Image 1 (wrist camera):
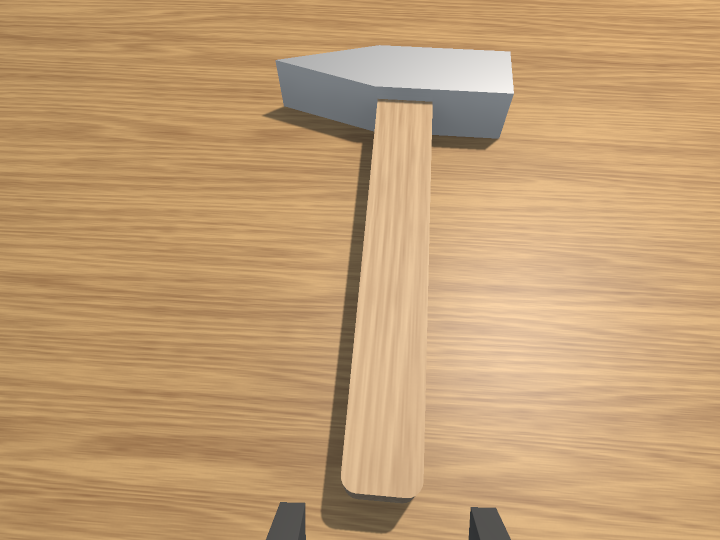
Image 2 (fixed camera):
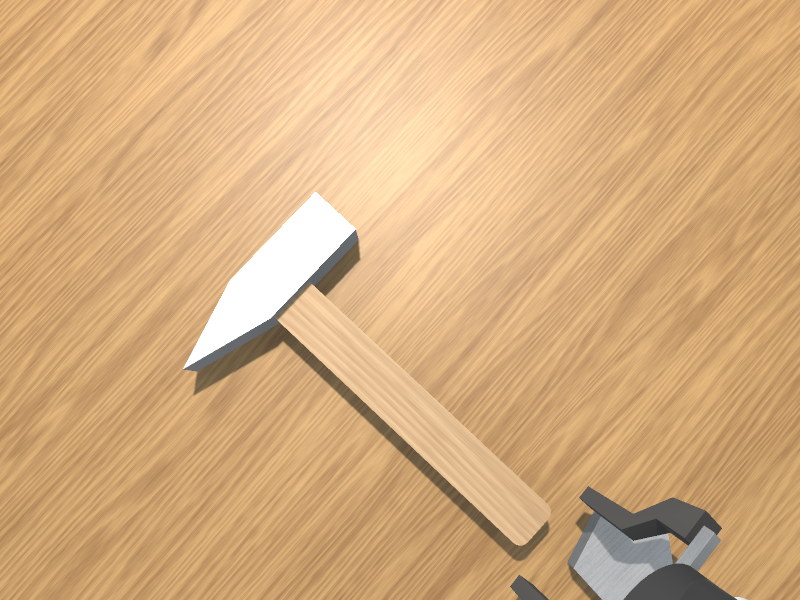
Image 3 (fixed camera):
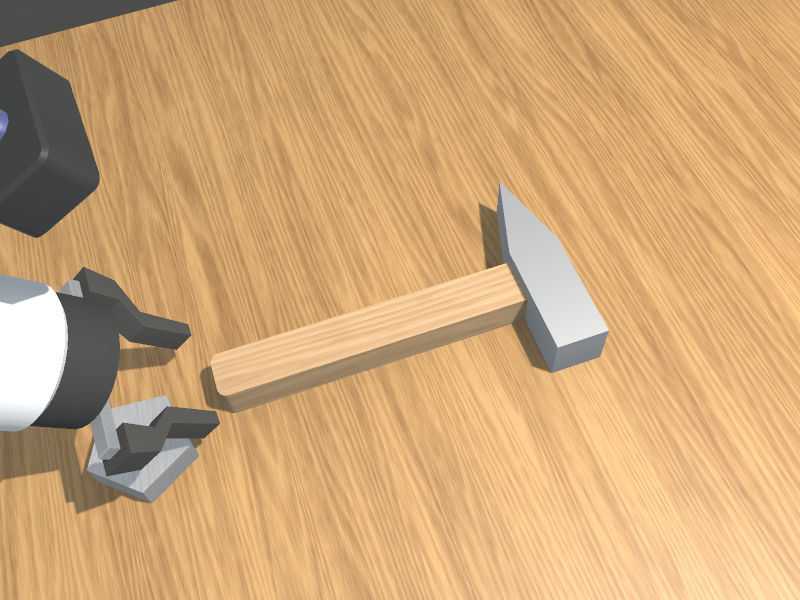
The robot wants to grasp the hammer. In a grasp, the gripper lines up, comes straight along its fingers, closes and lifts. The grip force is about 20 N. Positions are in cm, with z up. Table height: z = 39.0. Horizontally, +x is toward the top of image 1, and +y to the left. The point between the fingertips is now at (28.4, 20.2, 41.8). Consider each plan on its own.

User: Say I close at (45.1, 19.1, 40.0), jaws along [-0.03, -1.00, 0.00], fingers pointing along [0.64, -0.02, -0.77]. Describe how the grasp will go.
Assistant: It's held firmly, and lifts cleanly.

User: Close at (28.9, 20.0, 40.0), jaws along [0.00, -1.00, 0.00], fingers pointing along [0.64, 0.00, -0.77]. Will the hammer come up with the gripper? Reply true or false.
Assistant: false

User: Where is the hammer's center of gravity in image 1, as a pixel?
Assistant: (411, 104)

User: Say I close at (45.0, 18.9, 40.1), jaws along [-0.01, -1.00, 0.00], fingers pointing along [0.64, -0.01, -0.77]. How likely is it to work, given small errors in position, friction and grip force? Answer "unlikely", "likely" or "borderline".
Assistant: likely
